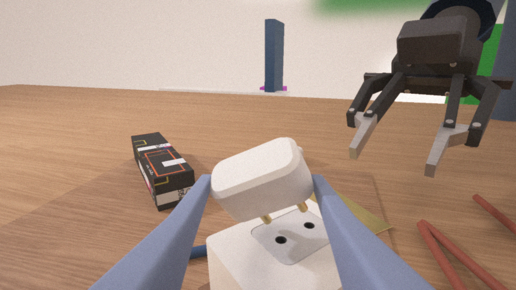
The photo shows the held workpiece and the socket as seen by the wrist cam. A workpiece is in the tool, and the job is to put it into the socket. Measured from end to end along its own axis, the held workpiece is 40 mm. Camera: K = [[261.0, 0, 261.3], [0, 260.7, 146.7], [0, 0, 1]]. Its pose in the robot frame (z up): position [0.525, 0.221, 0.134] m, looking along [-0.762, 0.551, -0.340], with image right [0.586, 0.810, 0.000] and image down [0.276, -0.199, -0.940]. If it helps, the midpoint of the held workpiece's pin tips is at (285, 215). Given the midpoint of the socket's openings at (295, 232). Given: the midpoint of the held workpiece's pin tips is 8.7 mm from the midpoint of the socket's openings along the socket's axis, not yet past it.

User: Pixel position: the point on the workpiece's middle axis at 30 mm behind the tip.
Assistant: (260, 178)
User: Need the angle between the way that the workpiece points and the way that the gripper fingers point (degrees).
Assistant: 70 degrees
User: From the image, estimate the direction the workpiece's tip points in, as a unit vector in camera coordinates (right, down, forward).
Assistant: [0.41, 0.68, 0.61]
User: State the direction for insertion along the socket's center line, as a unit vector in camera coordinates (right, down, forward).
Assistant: [0.00, 0.94, 0.34]
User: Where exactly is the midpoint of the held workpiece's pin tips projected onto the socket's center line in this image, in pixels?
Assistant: (296, 217)
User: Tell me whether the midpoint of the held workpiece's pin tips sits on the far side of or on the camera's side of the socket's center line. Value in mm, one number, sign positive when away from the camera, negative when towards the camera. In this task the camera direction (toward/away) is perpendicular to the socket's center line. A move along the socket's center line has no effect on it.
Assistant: 1.2
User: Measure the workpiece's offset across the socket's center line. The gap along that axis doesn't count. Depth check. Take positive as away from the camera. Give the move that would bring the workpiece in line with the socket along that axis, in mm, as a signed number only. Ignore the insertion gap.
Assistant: -1.2
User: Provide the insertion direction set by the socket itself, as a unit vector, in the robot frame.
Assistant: [0.00, 0.00, -1.00]
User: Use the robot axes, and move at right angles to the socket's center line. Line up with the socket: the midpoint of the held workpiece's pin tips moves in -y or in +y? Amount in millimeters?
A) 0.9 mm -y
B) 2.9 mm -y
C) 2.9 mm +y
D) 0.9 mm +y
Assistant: C
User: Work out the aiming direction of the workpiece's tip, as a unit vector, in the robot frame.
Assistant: [-0.03, 0.54, -0.84]
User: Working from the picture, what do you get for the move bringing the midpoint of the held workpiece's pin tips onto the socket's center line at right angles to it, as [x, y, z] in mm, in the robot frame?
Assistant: [4.4, 2.9, 0.0]
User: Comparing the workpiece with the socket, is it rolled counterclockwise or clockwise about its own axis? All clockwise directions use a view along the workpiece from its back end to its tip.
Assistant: Clockwise
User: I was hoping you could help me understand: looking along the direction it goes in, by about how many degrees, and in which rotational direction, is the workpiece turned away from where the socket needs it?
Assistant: 36° clockwise
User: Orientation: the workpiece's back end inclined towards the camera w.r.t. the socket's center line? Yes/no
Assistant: Yes
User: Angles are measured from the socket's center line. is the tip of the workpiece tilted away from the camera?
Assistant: yes
